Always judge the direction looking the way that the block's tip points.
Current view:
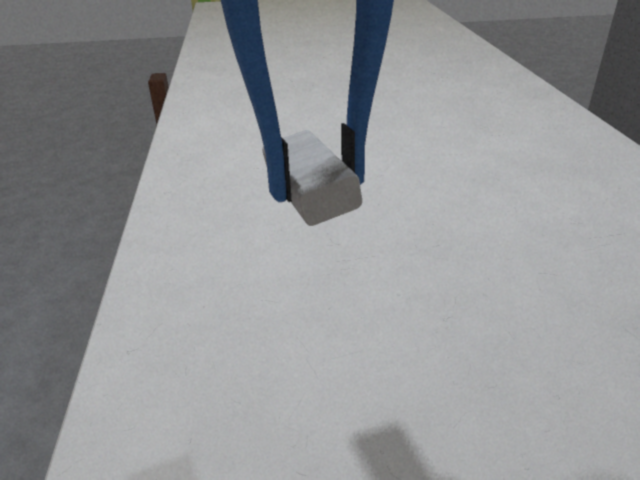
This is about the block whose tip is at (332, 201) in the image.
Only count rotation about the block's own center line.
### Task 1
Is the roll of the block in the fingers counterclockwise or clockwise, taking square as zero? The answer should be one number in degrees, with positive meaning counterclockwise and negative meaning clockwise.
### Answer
-10

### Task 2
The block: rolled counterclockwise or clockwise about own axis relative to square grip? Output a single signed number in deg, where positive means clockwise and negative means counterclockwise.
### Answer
10
